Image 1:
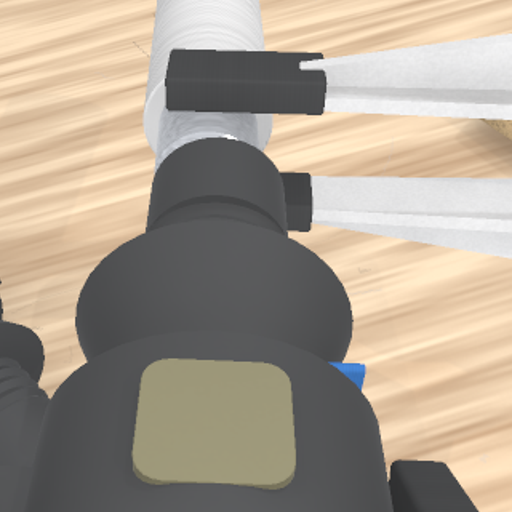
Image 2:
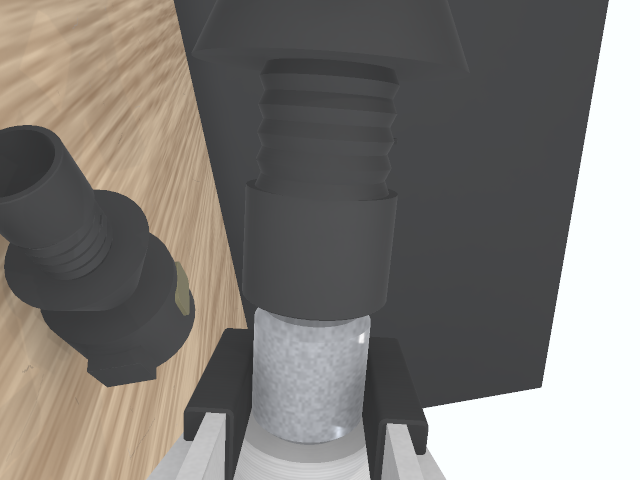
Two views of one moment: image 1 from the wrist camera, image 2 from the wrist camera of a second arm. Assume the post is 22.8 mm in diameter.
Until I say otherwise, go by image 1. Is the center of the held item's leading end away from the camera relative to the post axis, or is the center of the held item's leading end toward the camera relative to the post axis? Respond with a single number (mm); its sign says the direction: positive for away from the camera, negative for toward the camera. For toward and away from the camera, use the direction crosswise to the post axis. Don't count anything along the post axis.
0.0

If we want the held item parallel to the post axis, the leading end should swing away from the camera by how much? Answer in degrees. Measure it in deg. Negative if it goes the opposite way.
-0.6

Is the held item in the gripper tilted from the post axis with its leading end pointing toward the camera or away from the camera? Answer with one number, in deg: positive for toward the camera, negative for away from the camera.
-0.6

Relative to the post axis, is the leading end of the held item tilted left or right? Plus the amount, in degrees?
Right, 1.4°
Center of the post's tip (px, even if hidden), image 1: [208, 184]
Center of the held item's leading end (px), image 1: [217, 194]
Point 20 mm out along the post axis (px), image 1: [207, 244]
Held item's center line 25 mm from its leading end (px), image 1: [215, 272]
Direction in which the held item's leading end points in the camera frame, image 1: [0.03, -0.65, 0.76]
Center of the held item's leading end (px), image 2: [314, 292]
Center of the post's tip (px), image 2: [313, 306]
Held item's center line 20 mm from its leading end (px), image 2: [322, 188]
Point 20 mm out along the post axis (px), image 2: [319, 206]
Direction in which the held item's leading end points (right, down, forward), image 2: [-0.07, 0.97, 0.24]
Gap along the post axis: 3.6 mm
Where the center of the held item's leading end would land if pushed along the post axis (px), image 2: [313, 310]
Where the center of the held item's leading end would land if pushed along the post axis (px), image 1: [217, 184]
